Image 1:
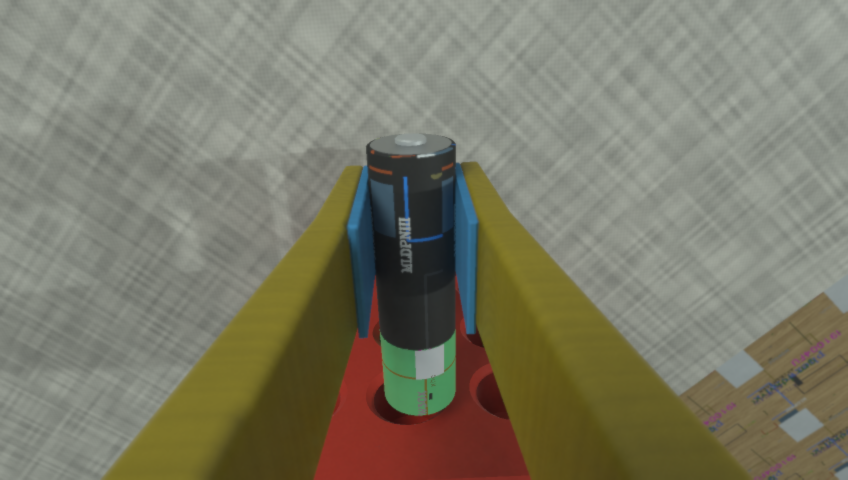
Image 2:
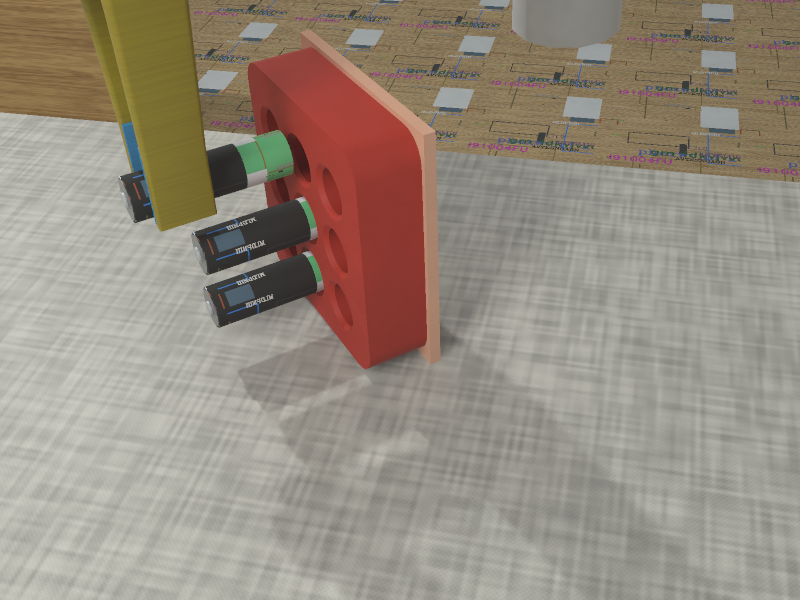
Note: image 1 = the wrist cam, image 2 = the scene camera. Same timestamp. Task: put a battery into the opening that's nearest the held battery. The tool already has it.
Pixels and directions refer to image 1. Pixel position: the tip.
[420, 390]

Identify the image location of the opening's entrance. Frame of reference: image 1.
[408, 392]

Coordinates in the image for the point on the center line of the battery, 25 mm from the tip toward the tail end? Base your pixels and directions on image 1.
[417, 309]

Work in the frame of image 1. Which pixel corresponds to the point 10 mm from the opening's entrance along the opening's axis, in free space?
[406, 362]

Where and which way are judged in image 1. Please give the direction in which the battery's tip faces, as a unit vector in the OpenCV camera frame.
[0.03, 0.90, 0.43]

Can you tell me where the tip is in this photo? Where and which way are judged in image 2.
[284, 152]

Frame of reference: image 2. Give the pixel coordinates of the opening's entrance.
[298, 160]

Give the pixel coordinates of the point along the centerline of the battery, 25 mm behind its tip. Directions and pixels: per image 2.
[226, 169]

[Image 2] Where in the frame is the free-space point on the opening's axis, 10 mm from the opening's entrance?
[275, 167]

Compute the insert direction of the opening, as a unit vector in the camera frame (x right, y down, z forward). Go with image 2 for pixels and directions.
[0.87, -0.33, 0.35]

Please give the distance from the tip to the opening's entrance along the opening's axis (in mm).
4.1

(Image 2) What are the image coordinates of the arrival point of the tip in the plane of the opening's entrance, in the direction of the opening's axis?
[294, 149]

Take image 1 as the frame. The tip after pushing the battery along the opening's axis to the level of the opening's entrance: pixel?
[420, 402]

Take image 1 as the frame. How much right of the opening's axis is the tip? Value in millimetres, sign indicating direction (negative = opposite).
3.1

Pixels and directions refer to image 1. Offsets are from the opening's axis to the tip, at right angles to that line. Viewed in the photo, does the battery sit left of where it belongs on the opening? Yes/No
No

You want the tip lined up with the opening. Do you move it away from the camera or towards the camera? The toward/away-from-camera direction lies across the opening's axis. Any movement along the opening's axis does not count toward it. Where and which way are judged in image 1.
Away
